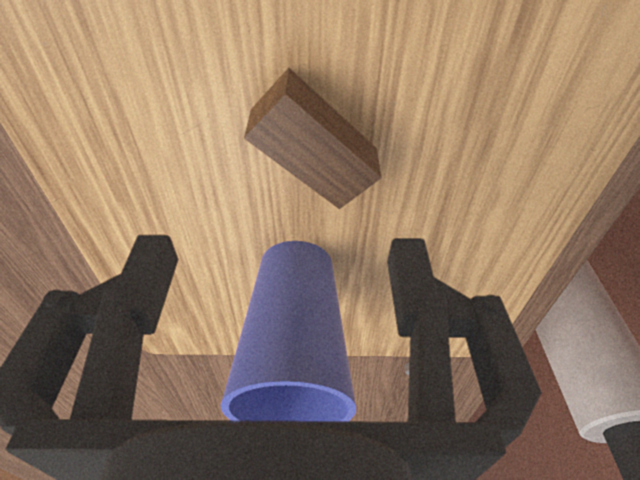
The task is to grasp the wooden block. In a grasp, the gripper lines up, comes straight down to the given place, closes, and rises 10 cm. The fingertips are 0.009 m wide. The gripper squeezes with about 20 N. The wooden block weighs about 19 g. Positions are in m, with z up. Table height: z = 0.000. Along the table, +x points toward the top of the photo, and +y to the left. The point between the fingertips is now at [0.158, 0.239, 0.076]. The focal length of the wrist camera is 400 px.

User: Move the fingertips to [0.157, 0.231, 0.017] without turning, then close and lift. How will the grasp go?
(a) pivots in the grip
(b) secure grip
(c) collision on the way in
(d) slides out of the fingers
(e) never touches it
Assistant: b

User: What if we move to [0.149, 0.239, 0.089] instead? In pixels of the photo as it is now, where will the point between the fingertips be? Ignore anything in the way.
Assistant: [281, 303]

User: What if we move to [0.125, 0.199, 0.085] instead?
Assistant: [398, 332]

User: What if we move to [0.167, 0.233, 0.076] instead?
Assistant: [300, 230]

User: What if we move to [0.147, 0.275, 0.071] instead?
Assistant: [181, 260]

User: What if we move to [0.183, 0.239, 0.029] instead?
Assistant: [286, 100]

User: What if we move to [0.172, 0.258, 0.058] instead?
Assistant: [222, 179]

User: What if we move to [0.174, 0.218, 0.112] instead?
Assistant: [360, 322]

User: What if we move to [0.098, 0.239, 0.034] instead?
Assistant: [296, 269]
